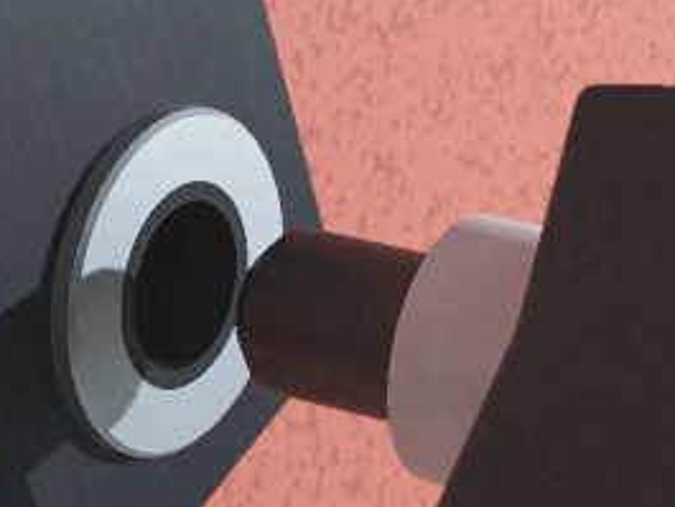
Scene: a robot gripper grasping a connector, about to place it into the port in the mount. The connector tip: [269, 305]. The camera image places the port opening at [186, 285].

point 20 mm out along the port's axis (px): [452, 348]
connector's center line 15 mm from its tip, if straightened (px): [472, 352]
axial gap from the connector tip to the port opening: 0.64 cm
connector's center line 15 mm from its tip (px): [472, 352]
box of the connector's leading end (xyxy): [235, 246, 302, 363]
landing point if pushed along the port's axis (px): [186, 285]
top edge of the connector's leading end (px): [282, 247]
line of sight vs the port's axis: 57 degrees
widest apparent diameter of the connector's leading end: 118 px
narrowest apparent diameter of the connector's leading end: 63 px
